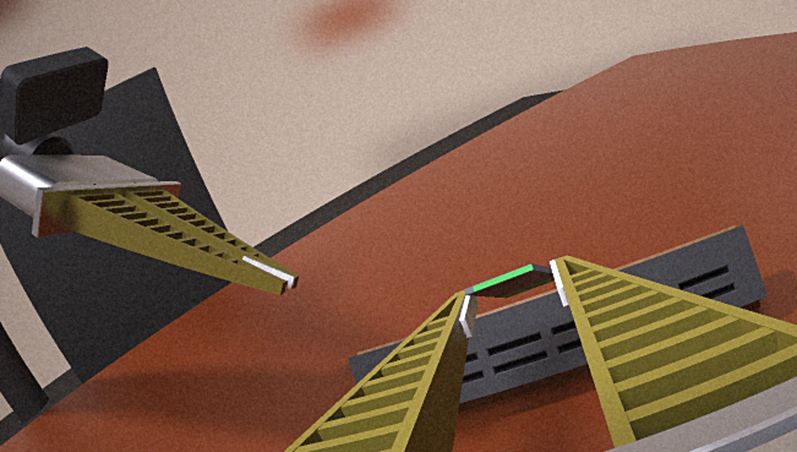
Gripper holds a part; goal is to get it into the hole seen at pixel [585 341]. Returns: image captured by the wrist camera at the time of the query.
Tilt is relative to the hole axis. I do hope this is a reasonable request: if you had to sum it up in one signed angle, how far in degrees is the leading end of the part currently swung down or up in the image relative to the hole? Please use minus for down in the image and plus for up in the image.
-2°

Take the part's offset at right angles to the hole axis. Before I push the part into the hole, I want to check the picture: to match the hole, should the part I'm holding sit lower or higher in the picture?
lower

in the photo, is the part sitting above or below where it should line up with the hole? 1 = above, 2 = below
1

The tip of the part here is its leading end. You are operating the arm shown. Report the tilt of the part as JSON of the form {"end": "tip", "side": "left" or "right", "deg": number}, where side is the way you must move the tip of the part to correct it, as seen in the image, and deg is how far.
{"end": "tip", "side": "left", "deg": 17}

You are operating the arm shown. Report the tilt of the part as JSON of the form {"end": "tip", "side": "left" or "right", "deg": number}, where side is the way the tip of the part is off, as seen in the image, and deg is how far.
{"end": "tip", "side": "right", "deg": 17}

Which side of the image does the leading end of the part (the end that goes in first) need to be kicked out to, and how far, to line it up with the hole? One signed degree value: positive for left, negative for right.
17°

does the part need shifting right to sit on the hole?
yes

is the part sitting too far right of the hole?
no

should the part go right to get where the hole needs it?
yes
